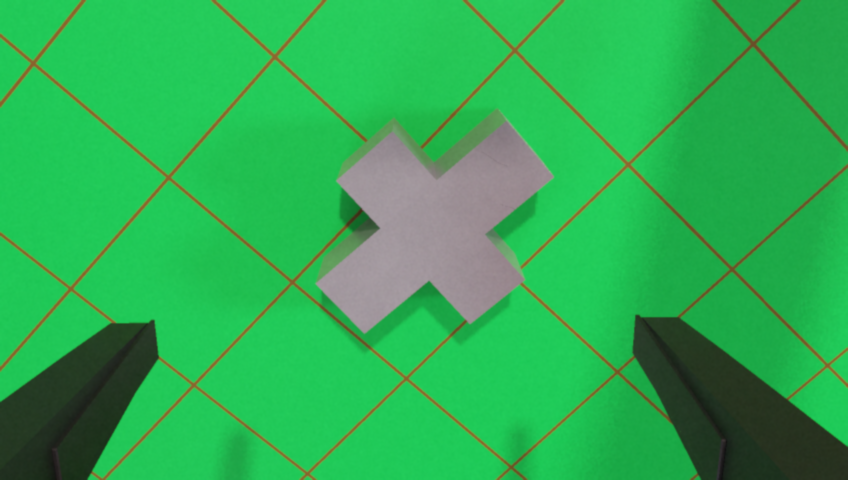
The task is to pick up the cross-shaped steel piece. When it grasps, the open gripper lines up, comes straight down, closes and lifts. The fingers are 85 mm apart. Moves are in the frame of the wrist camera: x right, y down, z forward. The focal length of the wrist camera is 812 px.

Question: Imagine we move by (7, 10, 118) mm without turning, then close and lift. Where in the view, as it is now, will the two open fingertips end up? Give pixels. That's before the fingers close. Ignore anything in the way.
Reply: (297, 323) and (559, 320)

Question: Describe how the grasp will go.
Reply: It slips out as the fingers close.
